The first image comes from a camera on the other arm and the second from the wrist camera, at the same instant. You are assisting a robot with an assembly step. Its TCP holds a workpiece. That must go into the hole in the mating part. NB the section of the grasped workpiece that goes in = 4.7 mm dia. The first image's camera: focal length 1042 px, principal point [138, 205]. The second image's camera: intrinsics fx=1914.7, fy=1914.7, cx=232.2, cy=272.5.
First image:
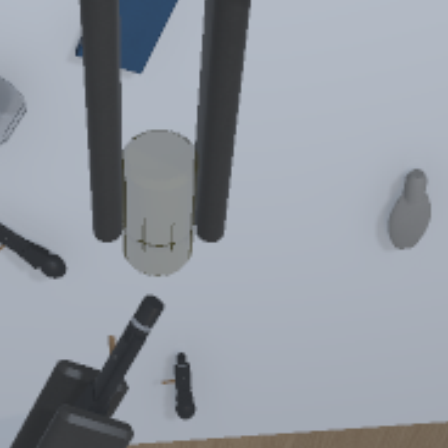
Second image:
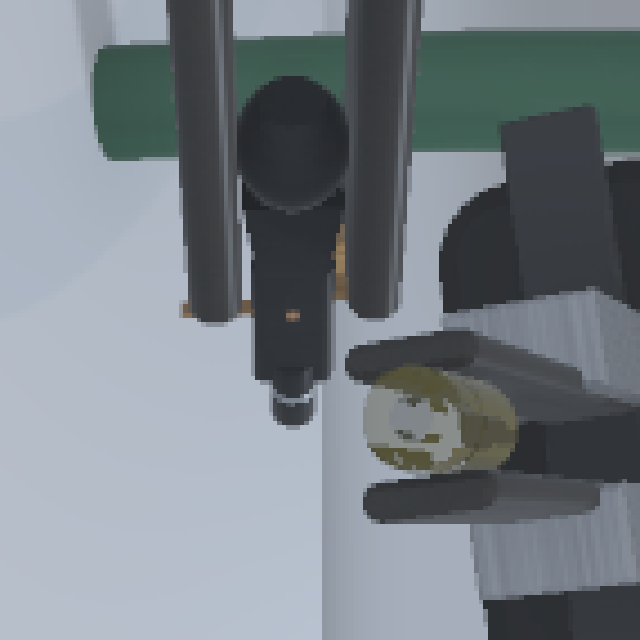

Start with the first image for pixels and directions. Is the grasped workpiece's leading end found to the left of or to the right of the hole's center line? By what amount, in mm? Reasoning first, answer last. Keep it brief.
Leading end at [154, 302], hole at [157, 247]
Gap along the axis ≈ 26.4 mm
Pushed straight in, it lands at [156, 226]
Its miss has a component of 1.7 px to the left
Scale that way ≈ 5.49 px/mm
Offset = 1.7 / 5.49 = 0.3 mm
Final answer: 0.3 mm left
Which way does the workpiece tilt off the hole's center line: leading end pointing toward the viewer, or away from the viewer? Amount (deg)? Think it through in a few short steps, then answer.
Leading end at [154, 302]
30 mm back along its center line: [93, 406]
If it were straight, that would be at [152, 371]
The difference has a component of 47.5 px toward the viewer
At about 4.11 px/mm, that's 47.5 / 4.11 = 11.6 mm
Its back end leans asin(11.6 / 30) = 23° that way, so its leading end points away from the viewer
Final answer: 23° away
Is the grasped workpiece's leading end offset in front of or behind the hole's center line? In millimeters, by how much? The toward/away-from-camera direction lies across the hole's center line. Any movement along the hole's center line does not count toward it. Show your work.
The first image: leading end at [154, 302], hole at [157, 247]
The second image: leading end at [293, 409], hole at [411, 417]
Let g be the gap along the axis, d the offset away from the first image's camera, and s the offset to the right in the first image
s ≈ -0.3 mm
In the first image it looks 11.0 mm out along the axis: 0.57 g - 0.82 d = 11.0
In the second image it looks 12.4 mm out along the axis: 0.3 g + 0.9 d - 0.32 s = 12.4
Solving: g = 26.3 mm, d = 4.9 mm
Final answer: 4.9 mm behind
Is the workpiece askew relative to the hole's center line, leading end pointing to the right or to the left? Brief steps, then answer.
Leading end at [154, 302]
30 mm back along its center line: [93, 406]
If it were straight, that would be at [152, 371]
The difference has a component of 57.4 px to the left
At about 4.51 px/mm, that's 57.4 / 4.51 = 12.7 mm
Its back end leans asin(12.7 / 30) = 25° that way, so its leading end points to the right
Final answer: right
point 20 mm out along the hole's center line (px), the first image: [156, 306]
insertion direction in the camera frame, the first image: [0.00, -0.60, -0.80]
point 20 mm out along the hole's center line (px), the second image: [355, 407]
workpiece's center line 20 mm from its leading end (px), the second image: [292, 300]
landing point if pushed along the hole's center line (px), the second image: [372, 422]
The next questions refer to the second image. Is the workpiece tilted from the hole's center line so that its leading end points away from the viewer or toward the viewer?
away
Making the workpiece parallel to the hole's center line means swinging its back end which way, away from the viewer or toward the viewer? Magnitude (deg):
15° away
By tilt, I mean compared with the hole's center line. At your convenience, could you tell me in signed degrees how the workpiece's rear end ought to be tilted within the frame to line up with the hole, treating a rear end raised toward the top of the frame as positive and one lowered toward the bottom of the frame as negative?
-32°
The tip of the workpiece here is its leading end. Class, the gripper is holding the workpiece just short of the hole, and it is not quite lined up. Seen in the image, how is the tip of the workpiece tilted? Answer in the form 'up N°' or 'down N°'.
down 32°
